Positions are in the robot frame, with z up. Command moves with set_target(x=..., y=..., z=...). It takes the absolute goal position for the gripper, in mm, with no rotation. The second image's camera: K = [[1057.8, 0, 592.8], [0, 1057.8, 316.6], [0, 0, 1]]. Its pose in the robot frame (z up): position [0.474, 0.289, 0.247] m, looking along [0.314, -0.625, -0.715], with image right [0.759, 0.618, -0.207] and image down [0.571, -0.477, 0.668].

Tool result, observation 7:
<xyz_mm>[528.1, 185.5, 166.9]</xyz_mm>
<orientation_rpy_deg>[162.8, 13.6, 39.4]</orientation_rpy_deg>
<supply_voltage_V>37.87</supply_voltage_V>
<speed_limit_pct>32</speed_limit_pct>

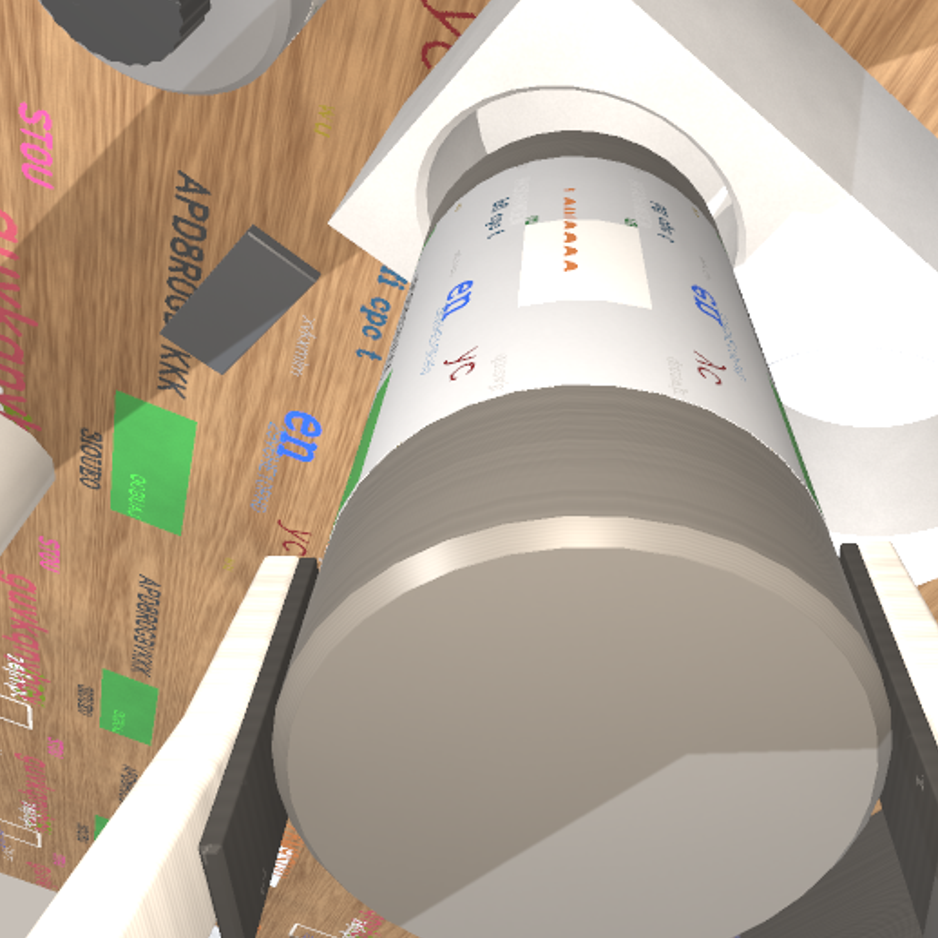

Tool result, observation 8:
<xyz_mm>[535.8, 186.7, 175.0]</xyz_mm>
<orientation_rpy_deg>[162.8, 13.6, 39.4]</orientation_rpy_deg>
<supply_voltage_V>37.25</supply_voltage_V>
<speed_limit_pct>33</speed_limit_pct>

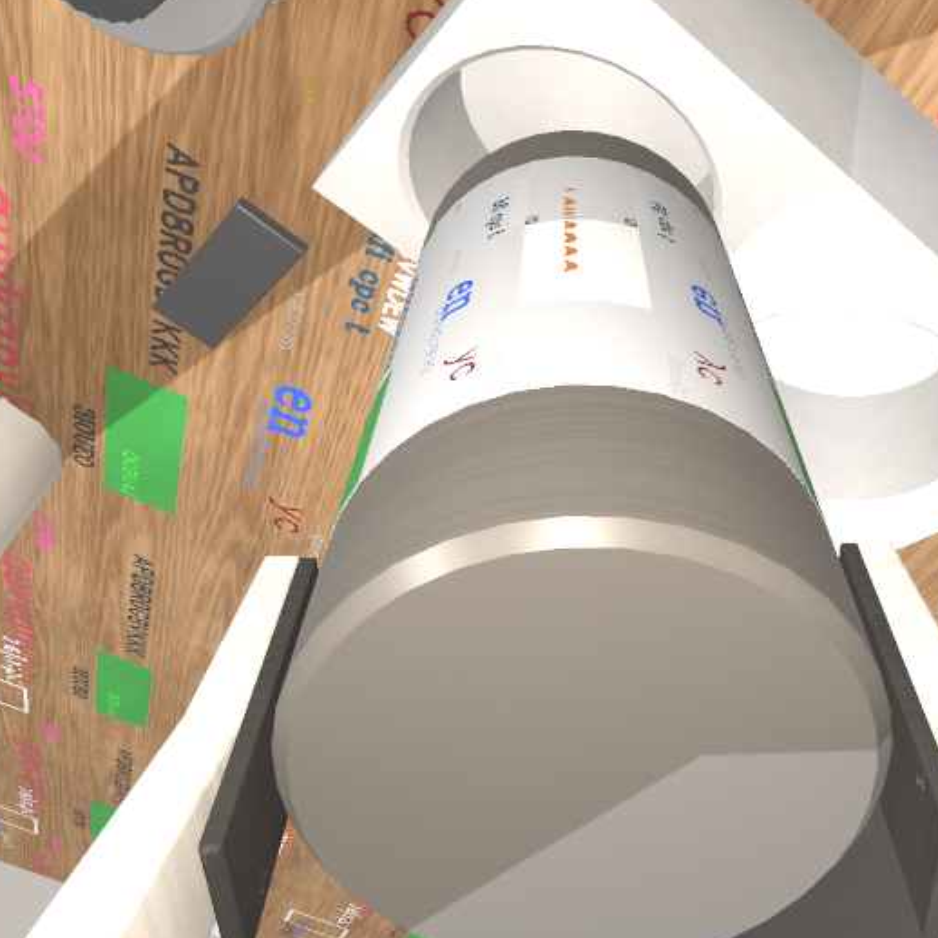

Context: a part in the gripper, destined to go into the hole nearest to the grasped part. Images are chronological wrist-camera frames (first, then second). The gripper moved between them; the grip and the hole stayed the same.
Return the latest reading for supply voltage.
37.25 V
